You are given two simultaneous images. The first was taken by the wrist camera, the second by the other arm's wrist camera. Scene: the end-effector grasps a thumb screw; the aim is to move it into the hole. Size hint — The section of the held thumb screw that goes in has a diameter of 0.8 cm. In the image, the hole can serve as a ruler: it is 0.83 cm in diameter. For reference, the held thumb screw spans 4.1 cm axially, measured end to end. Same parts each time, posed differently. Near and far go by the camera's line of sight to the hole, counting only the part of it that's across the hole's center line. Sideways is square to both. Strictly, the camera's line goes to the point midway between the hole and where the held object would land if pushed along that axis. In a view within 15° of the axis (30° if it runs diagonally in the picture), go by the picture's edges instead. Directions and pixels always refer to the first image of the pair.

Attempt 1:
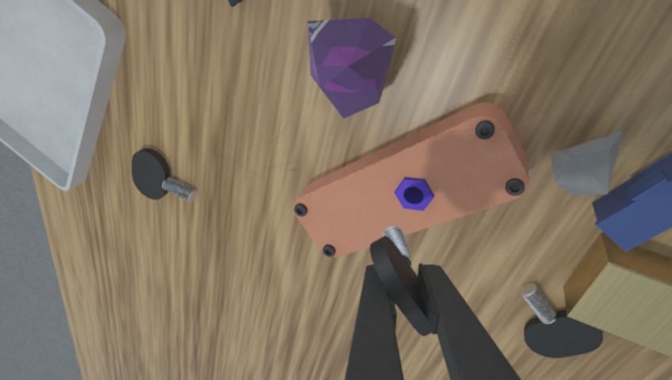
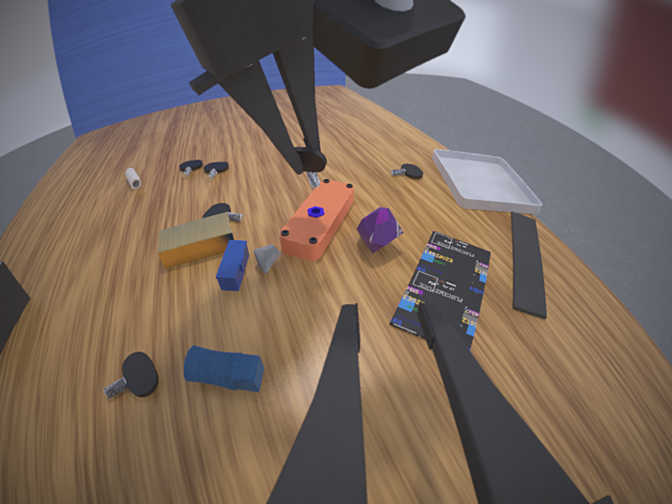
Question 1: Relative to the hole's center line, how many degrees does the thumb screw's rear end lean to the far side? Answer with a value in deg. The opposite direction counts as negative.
-11

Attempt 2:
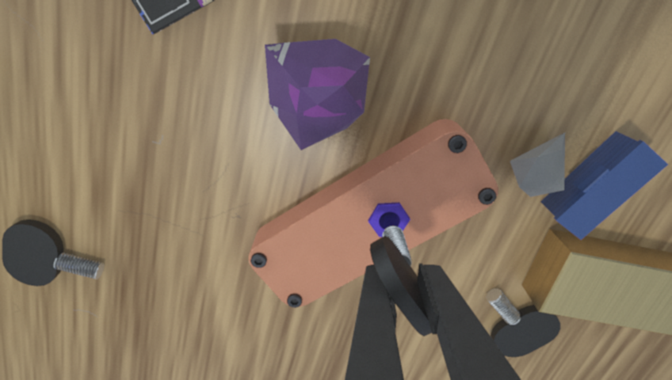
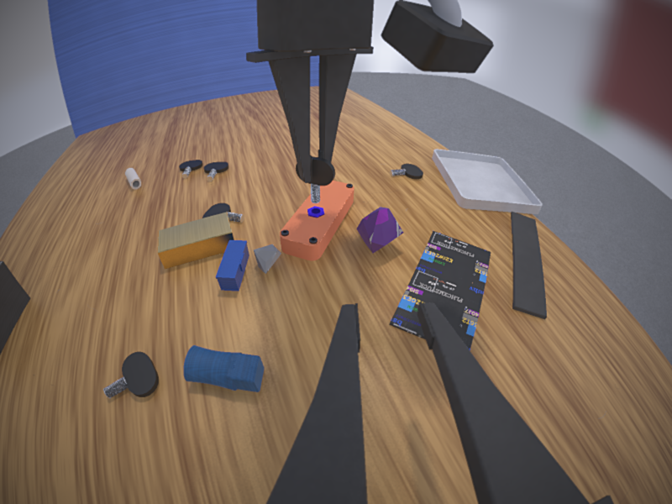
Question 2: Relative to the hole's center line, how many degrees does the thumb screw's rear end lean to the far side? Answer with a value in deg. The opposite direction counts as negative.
0

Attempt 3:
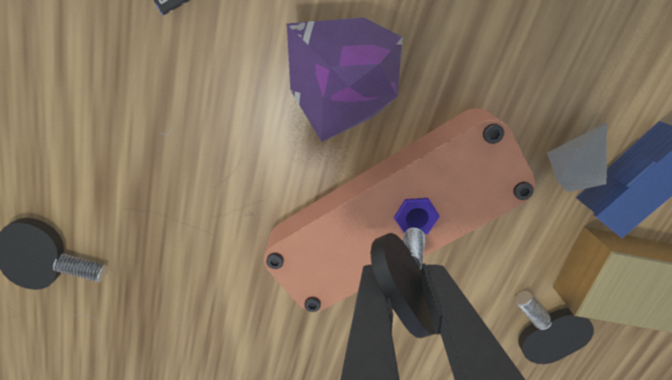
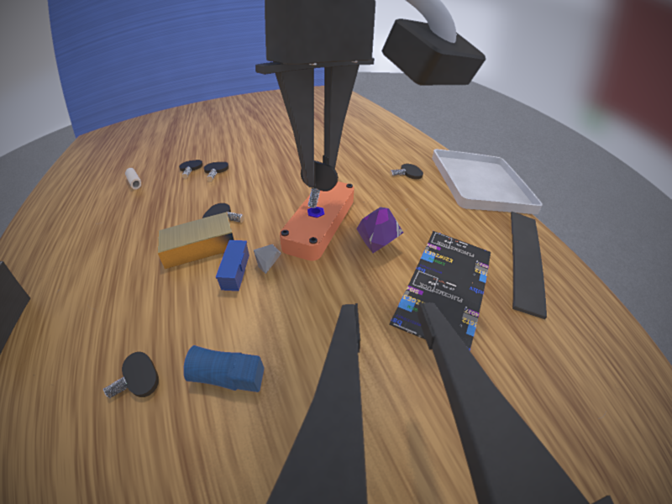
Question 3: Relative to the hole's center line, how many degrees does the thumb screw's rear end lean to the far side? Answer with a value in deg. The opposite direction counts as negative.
-6
